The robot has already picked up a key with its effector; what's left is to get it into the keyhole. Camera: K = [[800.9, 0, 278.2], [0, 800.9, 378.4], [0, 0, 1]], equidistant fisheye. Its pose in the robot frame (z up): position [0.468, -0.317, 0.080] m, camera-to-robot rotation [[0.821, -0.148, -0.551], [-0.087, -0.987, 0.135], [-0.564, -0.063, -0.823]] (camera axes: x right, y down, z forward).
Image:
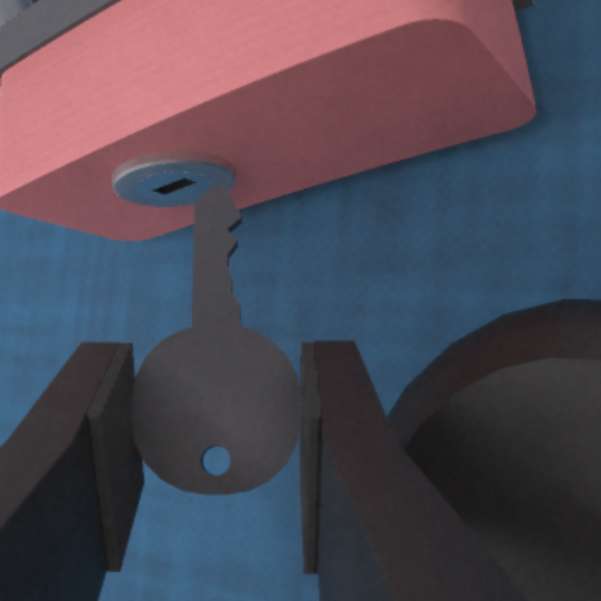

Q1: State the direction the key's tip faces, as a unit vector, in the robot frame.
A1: [0.08, 1.00, -0.04]
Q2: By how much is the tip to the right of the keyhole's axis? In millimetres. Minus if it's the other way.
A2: 7
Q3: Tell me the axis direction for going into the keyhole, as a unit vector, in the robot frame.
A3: [0.01, 1.00, 0.00]
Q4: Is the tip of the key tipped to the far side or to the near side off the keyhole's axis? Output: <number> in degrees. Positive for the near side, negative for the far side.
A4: 1
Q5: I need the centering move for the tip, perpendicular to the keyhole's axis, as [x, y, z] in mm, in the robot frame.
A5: [-16.0, 0.2, -8.7]
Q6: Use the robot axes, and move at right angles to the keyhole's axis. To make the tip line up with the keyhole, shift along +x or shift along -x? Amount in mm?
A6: 16 mm -x
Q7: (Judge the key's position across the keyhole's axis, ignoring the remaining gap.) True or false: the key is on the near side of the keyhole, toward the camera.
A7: True
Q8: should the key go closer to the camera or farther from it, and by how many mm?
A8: farther from the camera, 17 mm
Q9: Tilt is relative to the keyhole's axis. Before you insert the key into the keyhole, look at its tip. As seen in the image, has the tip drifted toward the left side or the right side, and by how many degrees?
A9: The right side, 4 degrees
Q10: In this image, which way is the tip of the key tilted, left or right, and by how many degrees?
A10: Right, 4 degrees
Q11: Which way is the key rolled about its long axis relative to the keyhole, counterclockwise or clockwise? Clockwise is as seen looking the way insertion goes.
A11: clockwise
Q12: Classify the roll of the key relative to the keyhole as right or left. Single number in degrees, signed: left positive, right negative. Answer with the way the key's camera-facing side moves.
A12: -34
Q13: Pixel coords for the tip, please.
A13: (219, 188)
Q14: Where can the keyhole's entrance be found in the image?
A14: (174, 186)
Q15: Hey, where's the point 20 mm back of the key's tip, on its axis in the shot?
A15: (217, 324)
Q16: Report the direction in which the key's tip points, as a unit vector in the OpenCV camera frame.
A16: [0.00, -0.99, 0.13]
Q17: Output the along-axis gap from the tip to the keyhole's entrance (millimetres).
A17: 8
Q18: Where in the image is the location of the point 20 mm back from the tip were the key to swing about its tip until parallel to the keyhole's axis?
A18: (228, 323)
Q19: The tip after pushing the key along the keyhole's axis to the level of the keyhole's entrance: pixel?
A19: (216, 141)
